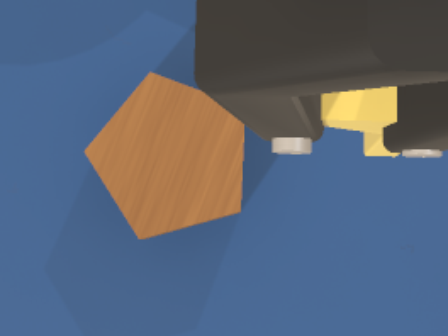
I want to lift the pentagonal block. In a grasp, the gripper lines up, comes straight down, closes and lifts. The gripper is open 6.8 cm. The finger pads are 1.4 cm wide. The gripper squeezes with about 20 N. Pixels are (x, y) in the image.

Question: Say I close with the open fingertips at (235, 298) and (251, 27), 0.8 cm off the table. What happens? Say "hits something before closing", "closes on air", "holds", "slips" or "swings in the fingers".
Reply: holds
